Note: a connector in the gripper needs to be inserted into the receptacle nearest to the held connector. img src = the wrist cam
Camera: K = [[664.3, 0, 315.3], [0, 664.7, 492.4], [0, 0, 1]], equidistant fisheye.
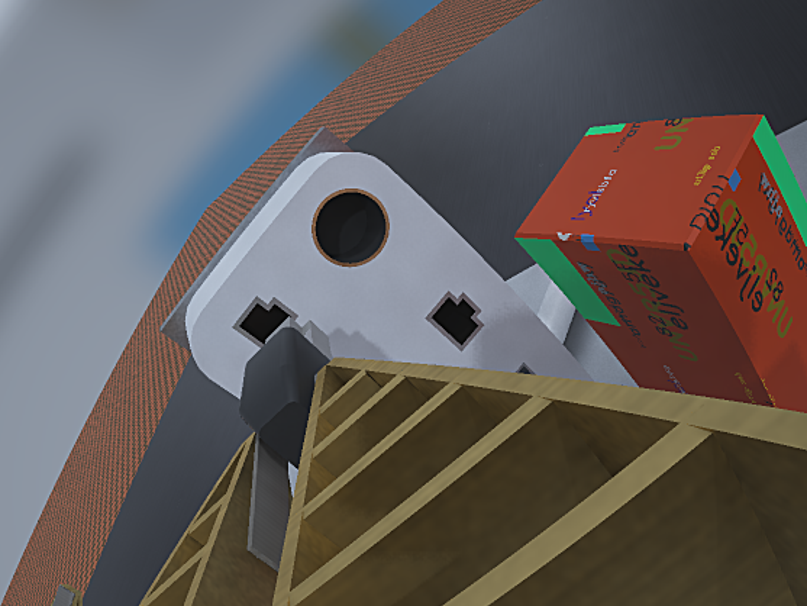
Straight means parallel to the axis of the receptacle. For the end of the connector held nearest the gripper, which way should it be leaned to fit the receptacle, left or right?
right
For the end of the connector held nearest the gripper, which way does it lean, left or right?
left
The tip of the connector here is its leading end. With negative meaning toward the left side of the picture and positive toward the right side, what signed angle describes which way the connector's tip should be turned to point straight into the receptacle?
-12°
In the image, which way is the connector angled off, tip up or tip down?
Tip up
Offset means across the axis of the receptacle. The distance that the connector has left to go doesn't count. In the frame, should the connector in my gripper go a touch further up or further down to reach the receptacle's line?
down
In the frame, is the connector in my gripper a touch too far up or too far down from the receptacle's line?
up
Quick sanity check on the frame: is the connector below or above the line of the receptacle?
Above
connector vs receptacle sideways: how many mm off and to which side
1.8 mm, right
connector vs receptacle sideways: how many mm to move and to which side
1.8 mm, left
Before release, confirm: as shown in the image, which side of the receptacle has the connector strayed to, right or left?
Right
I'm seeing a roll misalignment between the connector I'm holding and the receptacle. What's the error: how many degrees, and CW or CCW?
4° CW
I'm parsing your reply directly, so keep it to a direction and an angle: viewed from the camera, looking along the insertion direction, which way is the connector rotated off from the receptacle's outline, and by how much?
clockwise 4°
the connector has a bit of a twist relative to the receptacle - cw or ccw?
cw
